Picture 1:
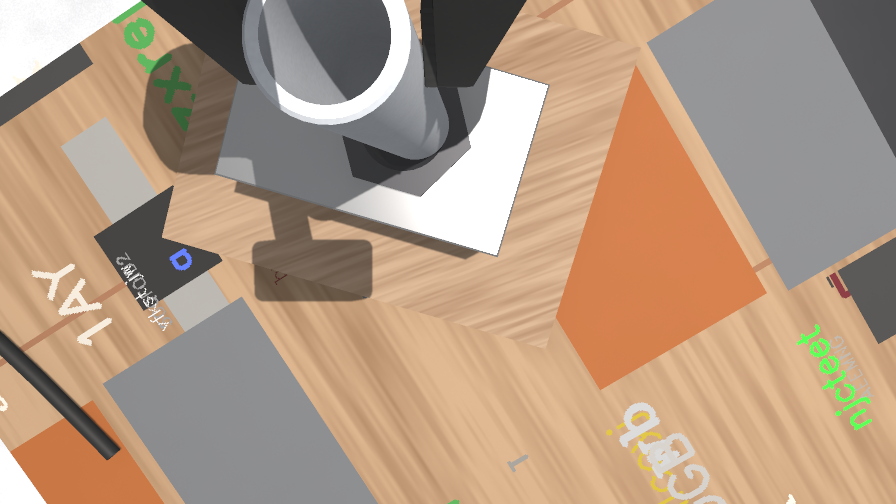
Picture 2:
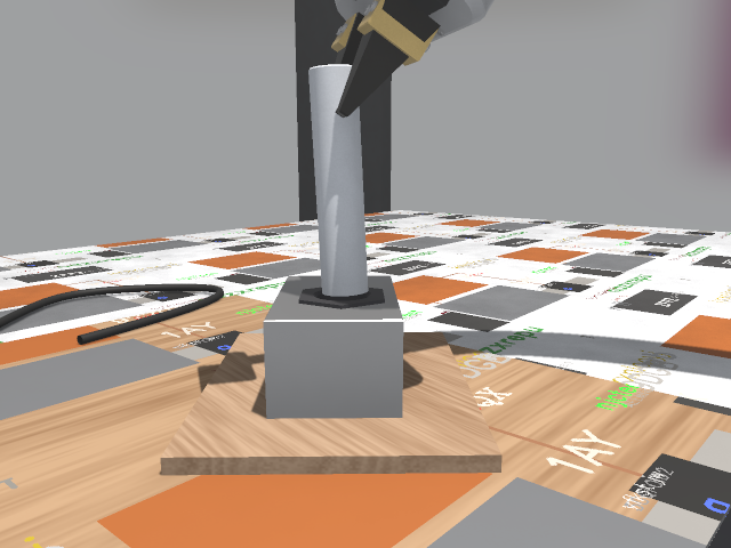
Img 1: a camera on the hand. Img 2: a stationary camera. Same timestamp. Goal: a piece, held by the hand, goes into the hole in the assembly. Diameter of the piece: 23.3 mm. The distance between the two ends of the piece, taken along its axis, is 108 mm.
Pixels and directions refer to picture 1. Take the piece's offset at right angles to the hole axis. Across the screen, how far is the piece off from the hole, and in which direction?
4.2 mm to the right
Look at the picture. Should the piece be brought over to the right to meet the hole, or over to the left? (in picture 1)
left
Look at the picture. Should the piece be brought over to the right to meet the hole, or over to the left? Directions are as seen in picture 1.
left
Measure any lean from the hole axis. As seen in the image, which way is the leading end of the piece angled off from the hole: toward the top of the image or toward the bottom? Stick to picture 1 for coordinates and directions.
top
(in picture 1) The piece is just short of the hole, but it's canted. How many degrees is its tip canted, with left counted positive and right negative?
-2°
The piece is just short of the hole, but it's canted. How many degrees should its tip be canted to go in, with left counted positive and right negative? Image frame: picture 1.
+2°
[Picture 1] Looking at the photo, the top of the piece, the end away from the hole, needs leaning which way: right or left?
right
